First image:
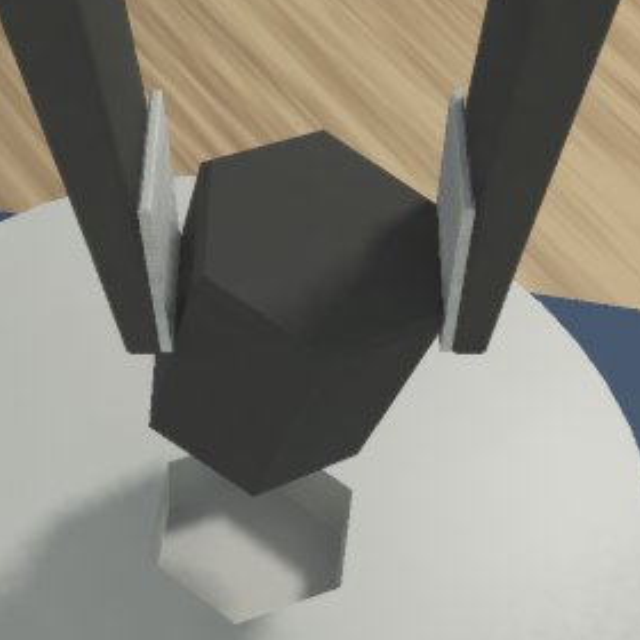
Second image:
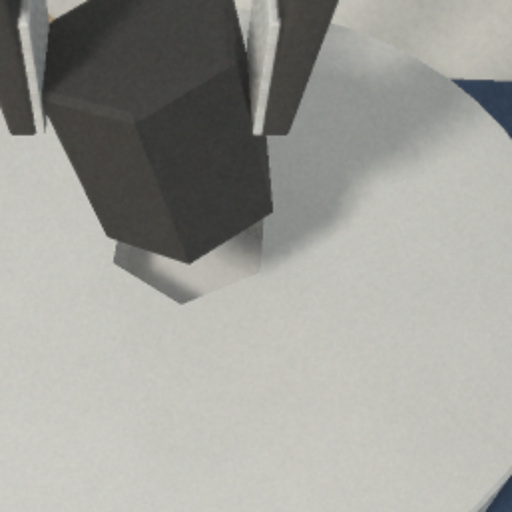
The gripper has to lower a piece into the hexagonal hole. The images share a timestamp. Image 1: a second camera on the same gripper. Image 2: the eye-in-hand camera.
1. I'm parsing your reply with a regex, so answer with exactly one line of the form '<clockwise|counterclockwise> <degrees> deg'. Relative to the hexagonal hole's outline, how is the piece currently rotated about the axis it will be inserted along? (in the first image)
counterclockwise 7 deg
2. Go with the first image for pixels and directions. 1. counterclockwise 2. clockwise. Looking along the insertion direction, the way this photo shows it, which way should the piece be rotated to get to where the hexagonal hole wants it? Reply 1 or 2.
2
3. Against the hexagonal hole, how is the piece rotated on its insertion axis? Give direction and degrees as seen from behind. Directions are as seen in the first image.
Anticlockwise 7°
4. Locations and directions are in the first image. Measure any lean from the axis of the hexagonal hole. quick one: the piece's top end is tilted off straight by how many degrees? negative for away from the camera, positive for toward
+4°
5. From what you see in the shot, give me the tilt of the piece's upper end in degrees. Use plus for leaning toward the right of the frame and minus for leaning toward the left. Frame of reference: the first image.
10°
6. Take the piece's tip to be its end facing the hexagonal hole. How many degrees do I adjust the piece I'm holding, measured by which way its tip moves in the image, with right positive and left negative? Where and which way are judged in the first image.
10°
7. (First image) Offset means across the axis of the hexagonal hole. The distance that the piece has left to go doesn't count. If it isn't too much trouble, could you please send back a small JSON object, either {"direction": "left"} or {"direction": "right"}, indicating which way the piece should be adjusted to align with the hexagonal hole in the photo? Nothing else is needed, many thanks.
{"direction": "right"}
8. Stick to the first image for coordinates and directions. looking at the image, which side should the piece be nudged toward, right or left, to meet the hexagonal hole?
right
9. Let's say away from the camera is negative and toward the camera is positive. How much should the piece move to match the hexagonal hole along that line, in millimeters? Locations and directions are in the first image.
+9 mm
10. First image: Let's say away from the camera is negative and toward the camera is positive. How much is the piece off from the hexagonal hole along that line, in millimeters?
-9 mm
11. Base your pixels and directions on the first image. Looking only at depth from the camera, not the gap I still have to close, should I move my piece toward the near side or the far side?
Toward the near side.
